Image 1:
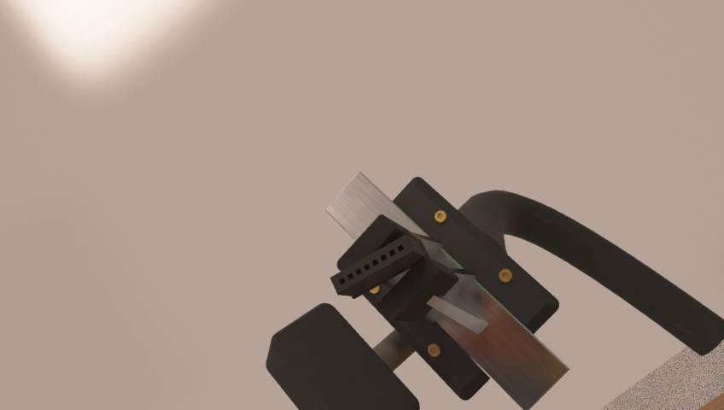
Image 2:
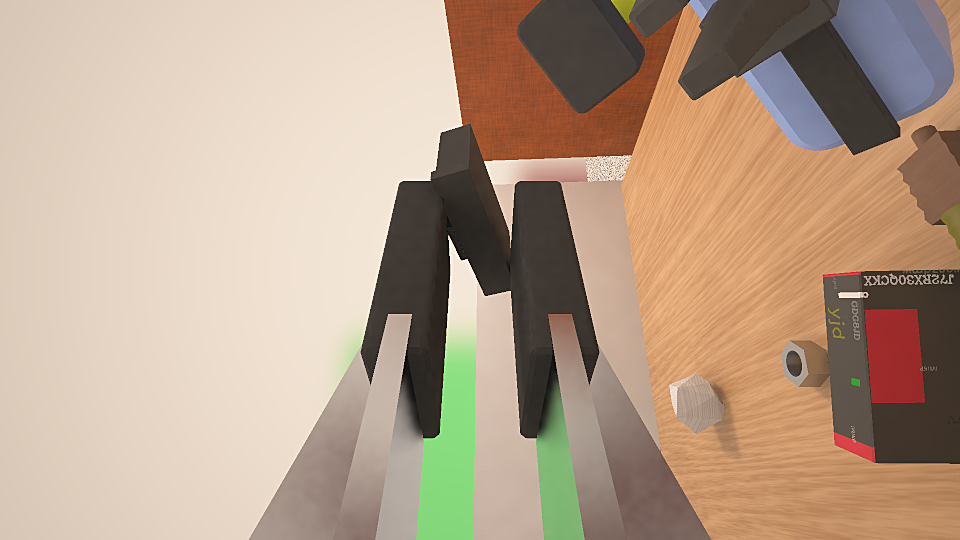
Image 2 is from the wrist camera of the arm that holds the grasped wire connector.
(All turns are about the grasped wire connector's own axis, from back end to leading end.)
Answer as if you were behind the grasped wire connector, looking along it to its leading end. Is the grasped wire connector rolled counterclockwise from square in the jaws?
yes
